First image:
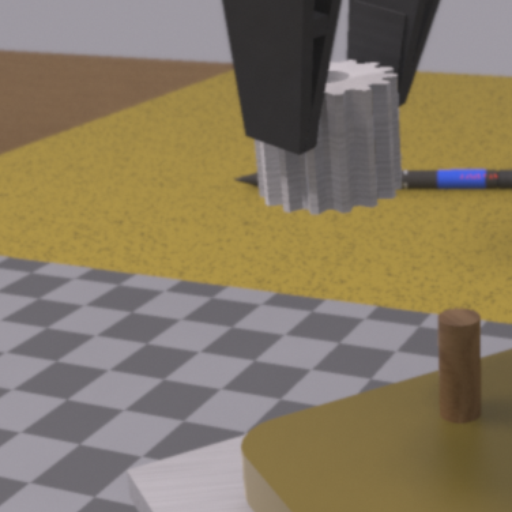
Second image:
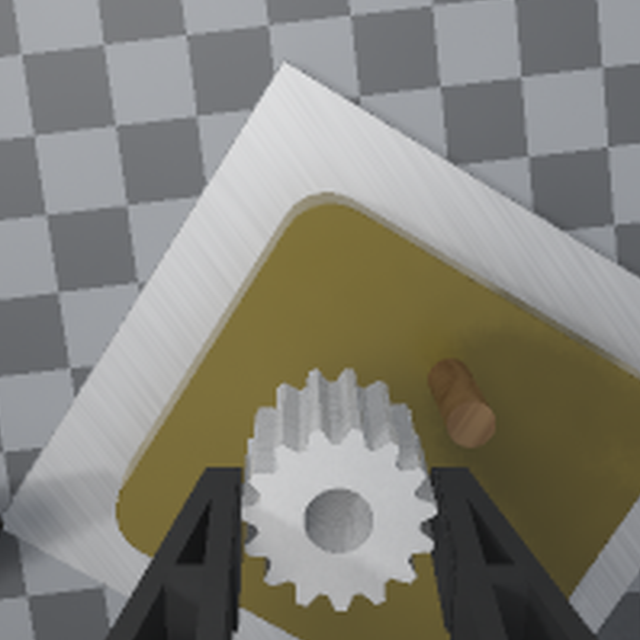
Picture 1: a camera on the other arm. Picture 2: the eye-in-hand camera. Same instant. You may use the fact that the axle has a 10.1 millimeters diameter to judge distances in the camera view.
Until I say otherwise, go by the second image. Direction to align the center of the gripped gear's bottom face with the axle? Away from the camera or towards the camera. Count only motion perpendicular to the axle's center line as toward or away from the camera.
away
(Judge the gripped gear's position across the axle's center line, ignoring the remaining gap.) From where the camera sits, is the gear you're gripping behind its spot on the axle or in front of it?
In front
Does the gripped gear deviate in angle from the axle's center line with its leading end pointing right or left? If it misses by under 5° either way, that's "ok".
ok
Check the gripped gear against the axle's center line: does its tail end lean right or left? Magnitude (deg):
2.5° left
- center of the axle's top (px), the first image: [459, 317]
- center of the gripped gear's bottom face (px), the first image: [331, 188]
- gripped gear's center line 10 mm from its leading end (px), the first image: [328, 142]
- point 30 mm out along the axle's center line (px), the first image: [457, 195]
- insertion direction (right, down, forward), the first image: [0.02, 0.95, 0.31]
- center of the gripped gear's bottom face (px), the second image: [333, 449]
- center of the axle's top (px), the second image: [471, 424]
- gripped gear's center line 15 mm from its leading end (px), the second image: [336, 492]
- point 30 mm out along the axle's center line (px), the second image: [505, 493]
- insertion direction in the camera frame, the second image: [-0.03, -0.14, 0.99]
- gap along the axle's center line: 39.0 mm
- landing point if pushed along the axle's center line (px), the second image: [319, 366]
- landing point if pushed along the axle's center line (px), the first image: [340, 361]
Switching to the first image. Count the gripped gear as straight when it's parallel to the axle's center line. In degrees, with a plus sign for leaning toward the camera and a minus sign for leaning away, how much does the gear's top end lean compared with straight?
+2.4°
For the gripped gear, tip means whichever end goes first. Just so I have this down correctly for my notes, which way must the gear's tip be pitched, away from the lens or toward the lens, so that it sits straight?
Toward
